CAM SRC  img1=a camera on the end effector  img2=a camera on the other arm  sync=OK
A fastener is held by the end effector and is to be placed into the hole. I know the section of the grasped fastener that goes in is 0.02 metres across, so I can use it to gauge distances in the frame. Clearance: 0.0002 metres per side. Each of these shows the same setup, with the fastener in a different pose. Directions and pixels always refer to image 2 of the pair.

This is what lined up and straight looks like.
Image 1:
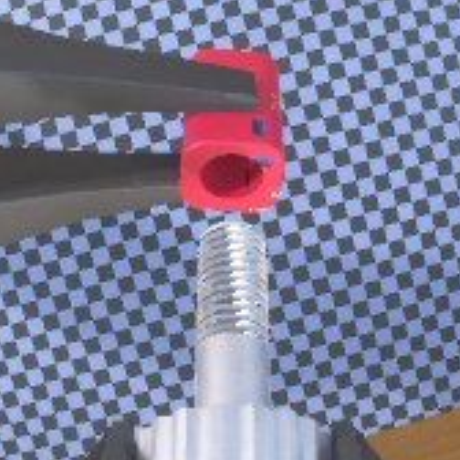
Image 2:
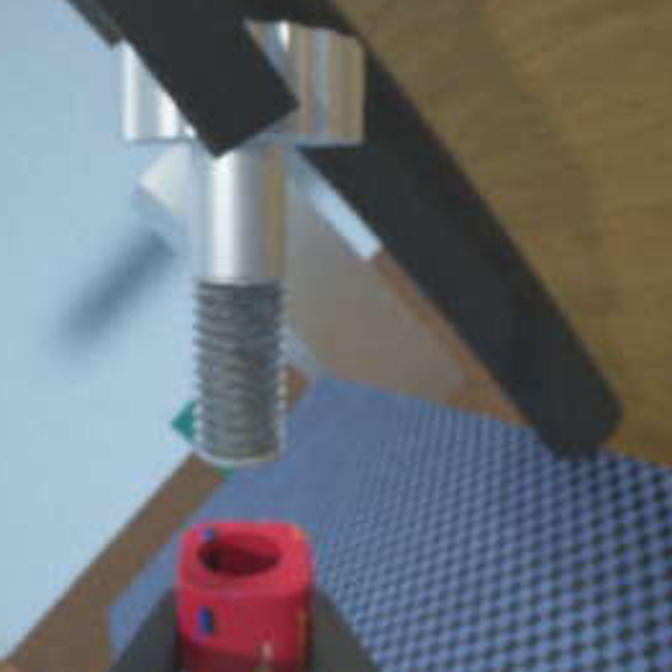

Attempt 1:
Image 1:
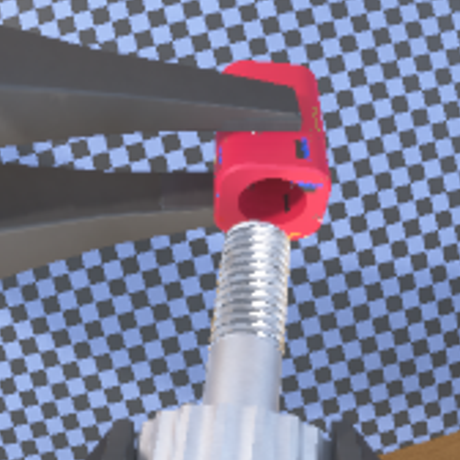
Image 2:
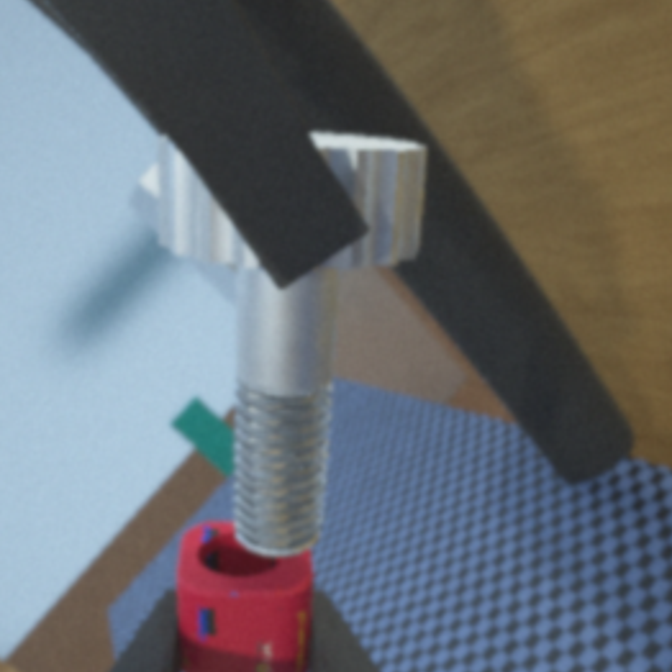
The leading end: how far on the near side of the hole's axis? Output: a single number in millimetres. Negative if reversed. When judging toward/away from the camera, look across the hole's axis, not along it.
3.5
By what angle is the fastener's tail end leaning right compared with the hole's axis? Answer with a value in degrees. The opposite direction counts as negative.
1
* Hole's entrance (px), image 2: [239, 553]
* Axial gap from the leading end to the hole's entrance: 7.8 mm
